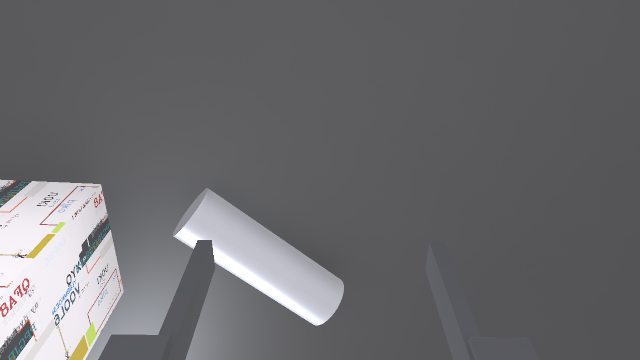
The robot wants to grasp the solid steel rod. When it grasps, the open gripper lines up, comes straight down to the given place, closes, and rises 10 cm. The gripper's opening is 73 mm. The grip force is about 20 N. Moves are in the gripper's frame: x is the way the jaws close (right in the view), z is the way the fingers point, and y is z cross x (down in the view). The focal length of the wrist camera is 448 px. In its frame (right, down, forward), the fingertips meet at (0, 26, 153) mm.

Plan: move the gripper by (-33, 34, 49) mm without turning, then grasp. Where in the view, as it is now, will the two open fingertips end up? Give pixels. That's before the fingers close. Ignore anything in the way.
(173, 245) and (326, 246)

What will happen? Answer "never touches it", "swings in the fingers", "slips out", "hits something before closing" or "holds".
holds
